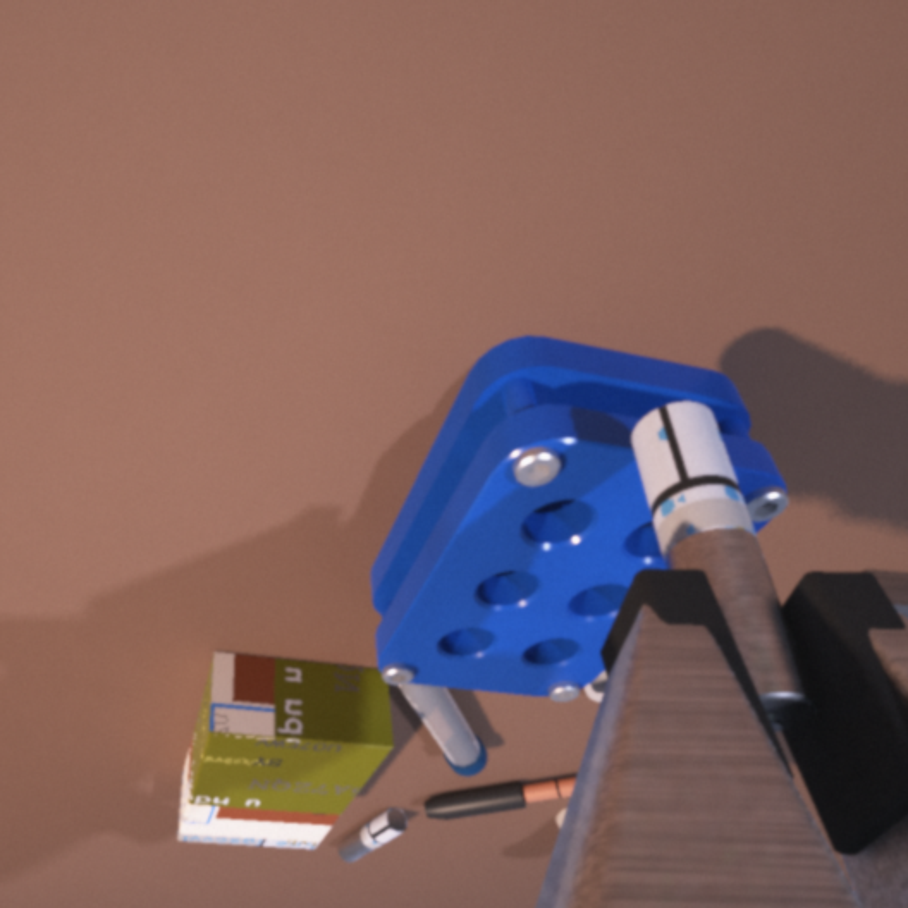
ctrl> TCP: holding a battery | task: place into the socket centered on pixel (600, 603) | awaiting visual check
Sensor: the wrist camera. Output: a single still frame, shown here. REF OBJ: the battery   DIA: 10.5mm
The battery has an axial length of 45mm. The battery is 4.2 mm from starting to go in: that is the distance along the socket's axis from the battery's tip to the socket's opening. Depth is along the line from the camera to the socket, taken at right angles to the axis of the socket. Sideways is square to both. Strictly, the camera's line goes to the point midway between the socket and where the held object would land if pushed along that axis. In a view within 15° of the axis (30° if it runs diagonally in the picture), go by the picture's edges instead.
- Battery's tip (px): (671, 428)
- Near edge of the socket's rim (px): (593, 588)
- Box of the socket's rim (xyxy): [570, 586, 631, 619]
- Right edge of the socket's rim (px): (631, 594)
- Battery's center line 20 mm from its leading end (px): (707, 542)
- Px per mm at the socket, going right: 5.5
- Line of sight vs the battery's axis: 48 degrees
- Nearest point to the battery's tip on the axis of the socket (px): (605, 621)
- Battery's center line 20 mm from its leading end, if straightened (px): (718, 539)
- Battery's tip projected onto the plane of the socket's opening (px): (662, 408)

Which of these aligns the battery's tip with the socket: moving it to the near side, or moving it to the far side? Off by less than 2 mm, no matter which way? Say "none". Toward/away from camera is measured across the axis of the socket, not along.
Far side

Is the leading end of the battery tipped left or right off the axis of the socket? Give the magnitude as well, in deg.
4 degrees right
